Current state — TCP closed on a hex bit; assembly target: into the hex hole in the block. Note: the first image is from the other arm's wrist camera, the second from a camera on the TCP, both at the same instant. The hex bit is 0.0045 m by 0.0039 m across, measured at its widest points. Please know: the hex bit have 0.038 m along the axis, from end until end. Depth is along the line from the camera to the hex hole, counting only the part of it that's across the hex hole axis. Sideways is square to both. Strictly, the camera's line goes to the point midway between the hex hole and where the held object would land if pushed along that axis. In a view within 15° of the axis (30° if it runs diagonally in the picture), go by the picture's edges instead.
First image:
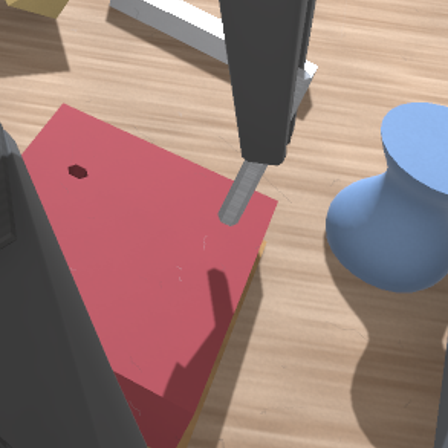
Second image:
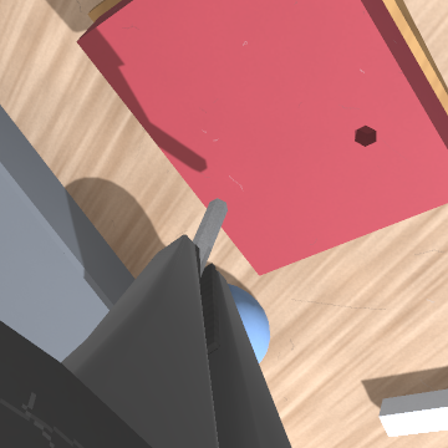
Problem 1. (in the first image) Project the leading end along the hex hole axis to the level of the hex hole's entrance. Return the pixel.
(213, 248)
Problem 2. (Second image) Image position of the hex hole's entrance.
(365, 136)
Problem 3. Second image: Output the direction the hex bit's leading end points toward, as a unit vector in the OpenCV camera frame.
[0.27, -0.65, 0.71]
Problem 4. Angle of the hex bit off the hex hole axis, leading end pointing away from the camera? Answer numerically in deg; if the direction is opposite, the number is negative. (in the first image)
-1
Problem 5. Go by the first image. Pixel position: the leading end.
(227, 219)
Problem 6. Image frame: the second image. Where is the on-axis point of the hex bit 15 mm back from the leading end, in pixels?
(201, 247)
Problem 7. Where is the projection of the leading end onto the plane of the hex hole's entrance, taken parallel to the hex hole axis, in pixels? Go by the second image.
(227, 184)
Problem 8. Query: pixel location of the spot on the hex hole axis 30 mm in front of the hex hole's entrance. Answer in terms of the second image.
(348, 219)
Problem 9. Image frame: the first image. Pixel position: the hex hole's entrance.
(77, 171)
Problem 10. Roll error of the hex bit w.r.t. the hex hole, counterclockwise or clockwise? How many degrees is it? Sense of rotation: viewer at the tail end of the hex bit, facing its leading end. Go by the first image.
Counterclockwise, 2°
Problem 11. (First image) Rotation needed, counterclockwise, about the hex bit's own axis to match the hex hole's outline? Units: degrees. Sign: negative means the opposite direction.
-2
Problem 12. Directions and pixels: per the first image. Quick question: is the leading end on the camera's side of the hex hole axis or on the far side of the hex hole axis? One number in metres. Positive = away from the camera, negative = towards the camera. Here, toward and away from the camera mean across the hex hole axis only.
-0.0064
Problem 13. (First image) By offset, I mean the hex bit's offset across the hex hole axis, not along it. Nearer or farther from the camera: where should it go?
farther
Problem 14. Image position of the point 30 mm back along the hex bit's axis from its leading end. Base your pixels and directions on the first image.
(283, 108)
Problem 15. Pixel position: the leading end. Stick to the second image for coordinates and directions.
(219, 205)
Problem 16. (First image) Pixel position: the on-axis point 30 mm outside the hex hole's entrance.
(114, 65)
